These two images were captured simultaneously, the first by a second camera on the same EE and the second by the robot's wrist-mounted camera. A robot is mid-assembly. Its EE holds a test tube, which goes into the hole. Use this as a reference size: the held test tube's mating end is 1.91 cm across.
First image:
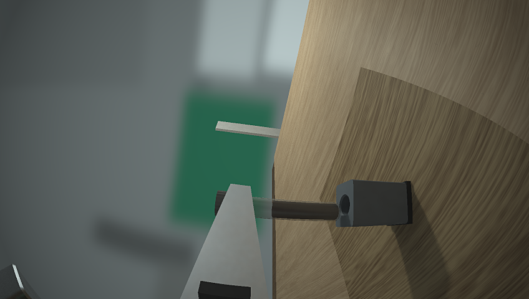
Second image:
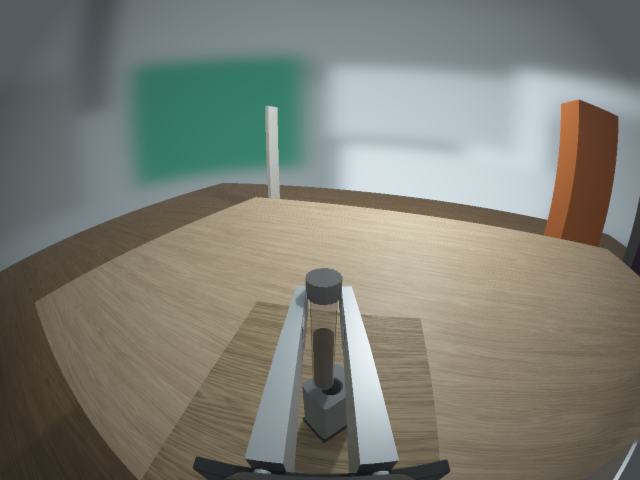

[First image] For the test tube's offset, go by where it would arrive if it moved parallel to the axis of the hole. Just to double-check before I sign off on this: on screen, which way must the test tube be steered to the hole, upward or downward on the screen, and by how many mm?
Upward, 6.4 mm

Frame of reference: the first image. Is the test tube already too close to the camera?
No
